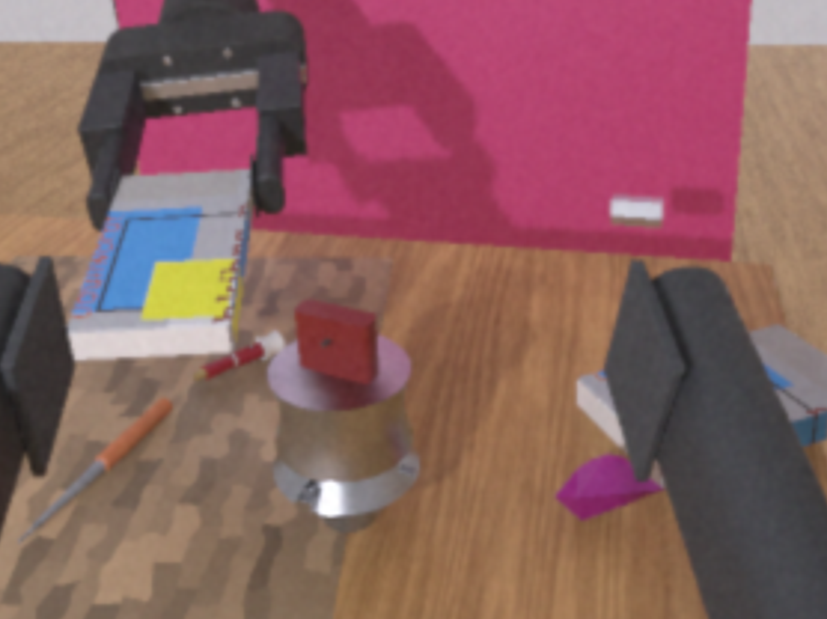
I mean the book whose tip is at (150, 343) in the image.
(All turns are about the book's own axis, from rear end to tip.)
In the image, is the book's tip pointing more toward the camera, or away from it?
Toward
